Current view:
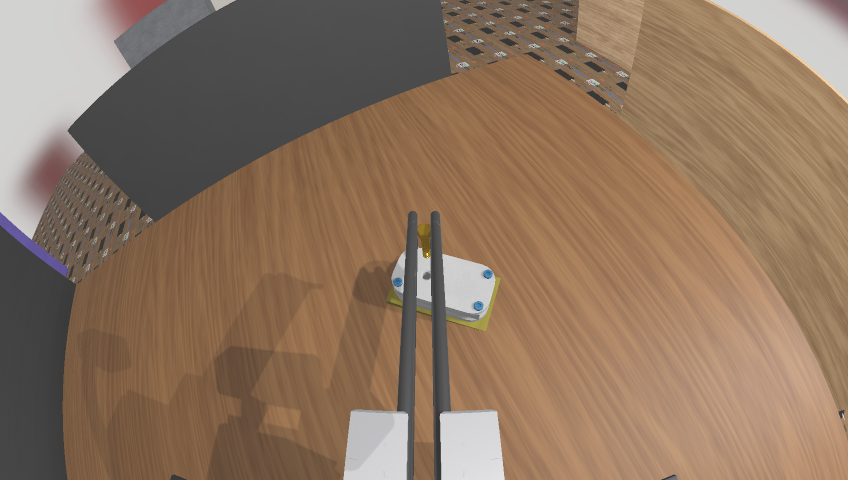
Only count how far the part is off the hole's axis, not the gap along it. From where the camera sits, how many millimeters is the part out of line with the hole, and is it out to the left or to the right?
2.1 mm, to the right
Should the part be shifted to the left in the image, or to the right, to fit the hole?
It should be shifted to the left.
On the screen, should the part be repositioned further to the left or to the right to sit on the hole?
It should be repositioned further to the left.
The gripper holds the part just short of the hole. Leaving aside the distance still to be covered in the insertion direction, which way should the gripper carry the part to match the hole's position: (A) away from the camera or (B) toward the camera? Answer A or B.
A
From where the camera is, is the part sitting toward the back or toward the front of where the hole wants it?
front
